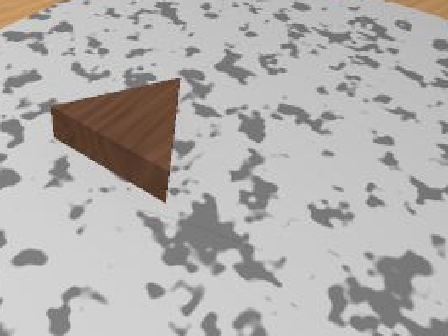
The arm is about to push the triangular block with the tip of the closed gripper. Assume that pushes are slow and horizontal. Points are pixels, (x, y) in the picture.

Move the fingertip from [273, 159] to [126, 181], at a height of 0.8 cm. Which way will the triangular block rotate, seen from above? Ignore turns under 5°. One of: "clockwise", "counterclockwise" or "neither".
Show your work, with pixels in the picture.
In the picture, it goes mostly left.
The center of mass is at [132, 130].
The push's line passes below the center of mass.
Pushing left, below the center of mass, turns it clockwise.
Answer: clockwise
